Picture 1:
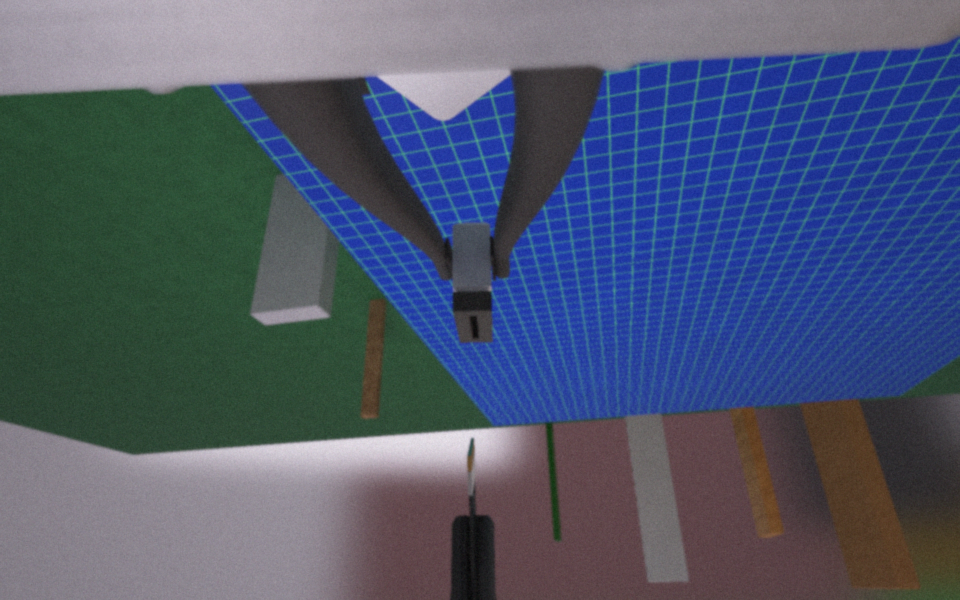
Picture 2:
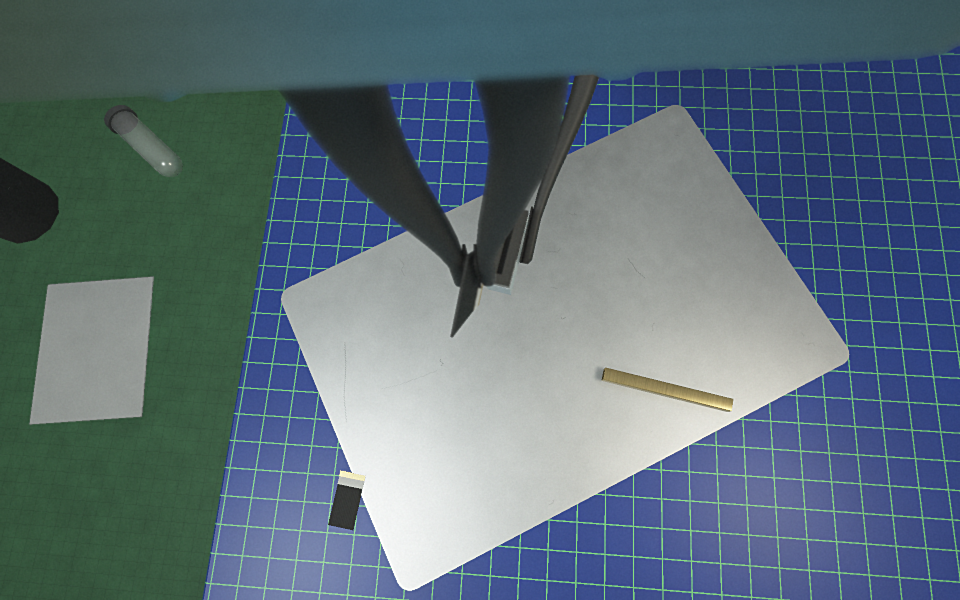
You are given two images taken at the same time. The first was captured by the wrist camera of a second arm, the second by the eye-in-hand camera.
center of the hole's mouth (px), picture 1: (474, 328)
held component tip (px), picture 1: (470, 446)
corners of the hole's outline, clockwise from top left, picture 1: (469, 316), (476, 316), (479, 338), (472, 339)
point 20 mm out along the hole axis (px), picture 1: (475, 405)
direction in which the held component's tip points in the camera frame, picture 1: [-0.03, -1.00, 0.01]
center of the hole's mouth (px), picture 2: (506, 245)
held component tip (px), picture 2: (484, 272)
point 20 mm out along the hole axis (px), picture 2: (503, 231)
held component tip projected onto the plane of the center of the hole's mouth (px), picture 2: (490, 286)
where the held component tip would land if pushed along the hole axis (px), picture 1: (470, 344)

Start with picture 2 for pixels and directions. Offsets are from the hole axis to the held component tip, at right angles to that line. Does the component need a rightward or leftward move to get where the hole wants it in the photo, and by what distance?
Rightward, 6 mm

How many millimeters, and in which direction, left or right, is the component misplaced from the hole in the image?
6 mm, left

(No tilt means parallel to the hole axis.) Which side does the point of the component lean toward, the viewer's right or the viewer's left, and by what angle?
The viewer's right, 4°

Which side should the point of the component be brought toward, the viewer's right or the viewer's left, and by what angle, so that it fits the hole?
The viewer's left, 4°

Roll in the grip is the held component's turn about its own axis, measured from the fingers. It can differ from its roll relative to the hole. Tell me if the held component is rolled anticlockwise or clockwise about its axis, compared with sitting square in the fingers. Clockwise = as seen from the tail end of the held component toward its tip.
clockwise

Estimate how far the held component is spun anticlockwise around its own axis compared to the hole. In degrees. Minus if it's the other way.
1

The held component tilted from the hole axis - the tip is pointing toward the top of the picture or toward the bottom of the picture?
up

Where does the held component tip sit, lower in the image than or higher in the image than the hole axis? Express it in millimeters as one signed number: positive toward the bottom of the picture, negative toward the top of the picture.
15

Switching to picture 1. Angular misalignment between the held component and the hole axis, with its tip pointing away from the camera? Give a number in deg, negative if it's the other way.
-18
